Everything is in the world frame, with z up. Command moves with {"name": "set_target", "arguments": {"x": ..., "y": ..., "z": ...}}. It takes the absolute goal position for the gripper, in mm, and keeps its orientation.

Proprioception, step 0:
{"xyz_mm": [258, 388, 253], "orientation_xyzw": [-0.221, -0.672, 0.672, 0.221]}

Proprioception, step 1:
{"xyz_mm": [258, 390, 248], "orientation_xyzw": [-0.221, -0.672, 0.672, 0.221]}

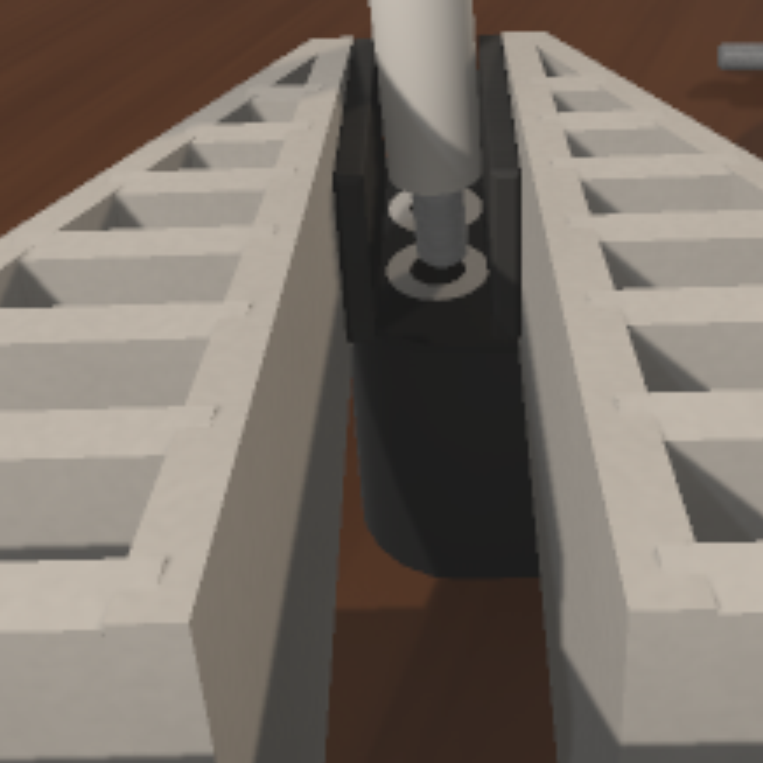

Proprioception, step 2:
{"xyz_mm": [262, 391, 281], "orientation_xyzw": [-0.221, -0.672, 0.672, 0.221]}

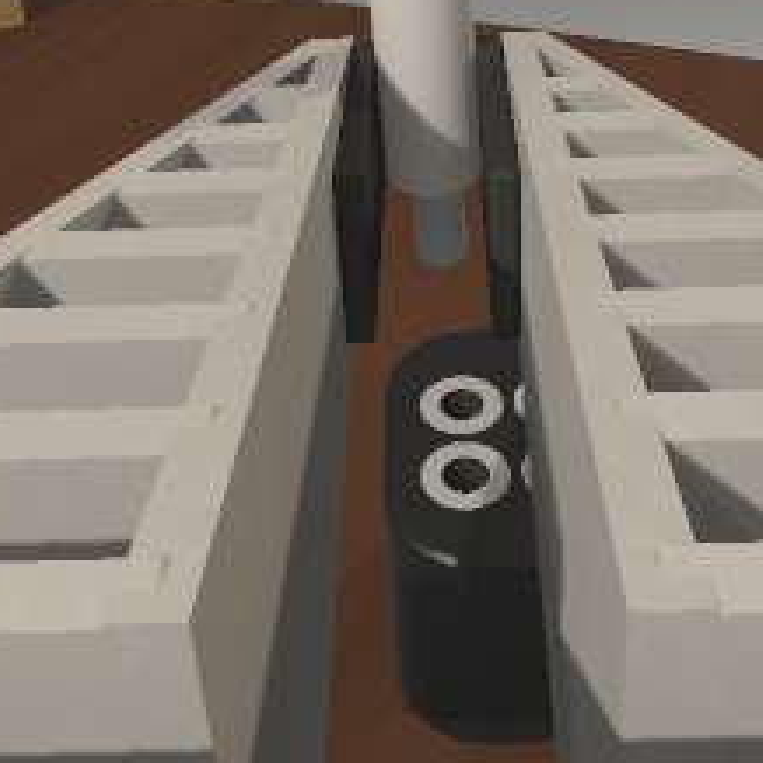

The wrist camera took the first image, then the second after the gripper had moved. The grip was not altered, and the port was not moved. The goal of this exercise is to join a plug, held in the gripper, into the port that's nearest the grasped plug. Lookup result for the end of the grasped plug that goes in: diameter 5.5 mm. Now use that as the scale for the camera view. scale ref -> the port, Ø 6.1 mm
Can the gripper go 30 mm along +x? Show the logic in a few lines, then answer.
Now at [262, 391, 281]
Move by [30, 0, 0]
x: 262 + 30 = 292
y: 391 + 0 = 391
z: 281 + 0 = 281
Final answer: {"name": "set_target", "arguments": {"x": 292, "y": 391, "z": 281}}
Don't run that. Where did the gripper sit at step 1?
[258, 390, 248]
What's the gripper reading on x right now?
262 mm
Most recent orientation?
[-0.221, -0.672, 0.672, 0.221]
